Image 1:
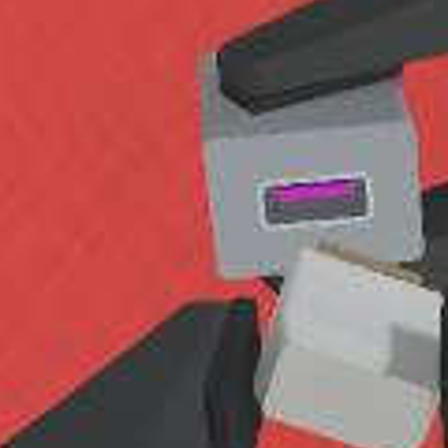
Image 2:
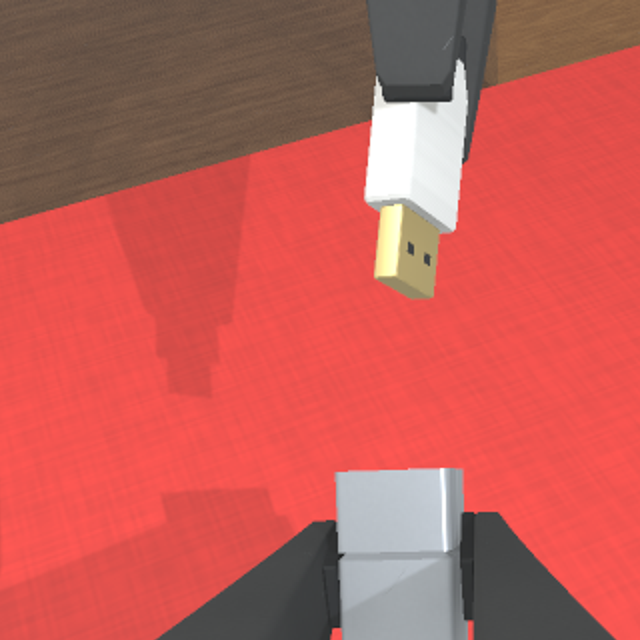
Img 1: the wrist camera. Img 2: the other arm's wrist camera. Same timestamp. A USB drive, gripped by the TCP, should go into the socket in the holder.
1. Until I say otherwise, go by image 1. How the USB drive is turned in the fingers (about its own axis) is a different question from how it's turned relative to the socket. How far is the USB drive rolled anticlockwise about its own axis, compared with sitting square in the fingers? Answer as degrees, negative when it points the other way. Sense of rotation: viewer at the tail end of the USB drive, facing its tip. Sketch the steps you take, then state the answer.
Across its tip, its midline runs from (312, 258) to (416, 293)
Square in the fingers, that would run from (310, 278) to (419, 272)
So it's rolled about 23° clockwise
Final answer: -23
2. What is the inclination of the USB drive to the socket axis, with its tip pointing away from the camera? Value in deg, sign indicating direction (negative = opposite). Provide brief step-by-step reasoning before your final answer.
If it were straight, the USB drive would be seen about 23° from end-on
It's seen about 16° from end-on
Its tail end leans 23 - 16 = 7° nearer to the camera, so its tip points further from the camera
Final answer: 7
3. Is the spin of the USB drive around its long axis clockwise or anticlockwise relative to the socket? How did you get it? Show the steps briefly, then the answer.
Across its tip, its midline runs from (312, 258) to (416, 293)
Matched to the socket, that would run from (310, 279) to (419, 272)
So it's rolled about 23° clockwise
Final answer: Clockwise
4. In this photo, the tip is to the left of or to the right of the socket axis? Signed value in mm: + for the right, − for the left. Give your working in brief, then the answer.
Tip at (365, 275), socket at (315, 201)
Gap along the axis ≈ 29.9 mm
Pushed straight in, it lands at (343, 184)
Its miss has a component of 30.4 px to the right
Scale that way ≈ 8.12 px/mm
Offset = 30.4 / 8.12 = 3.7 mm
Final answer: 3.7
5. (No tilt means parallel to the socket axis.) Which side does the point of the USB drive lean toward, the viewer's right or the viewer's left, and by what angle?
The viewer's right, 6°
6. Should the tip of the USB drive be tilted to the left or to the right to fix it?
The tip should be tilted to the left.
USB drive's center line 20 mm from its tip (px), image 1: (357, 331)
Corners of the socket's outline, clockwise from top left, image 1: (262, 186), (365, 176), (368, 215), (266, 225)
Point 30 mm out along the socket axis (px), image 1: (334, 294)
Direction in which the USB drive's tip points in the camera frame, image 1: [-0.04, -0.32, 0.95]
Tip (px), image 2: (404, 288)
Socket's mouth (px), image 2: (402, 470)
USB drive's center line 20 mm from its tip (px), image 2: (415, 170)
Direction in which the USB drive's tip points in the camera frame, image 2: [-0.09, 0.99, -0.05]
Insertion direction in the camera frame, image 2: [0.03, 1.00, 0.06]
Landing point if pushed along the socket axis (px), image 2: (410, 469)
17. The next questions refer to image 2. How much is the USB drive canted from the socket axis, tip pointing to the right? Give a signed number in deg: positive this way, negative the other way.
-7
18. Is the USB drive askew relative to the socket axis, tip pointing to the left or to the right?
Left
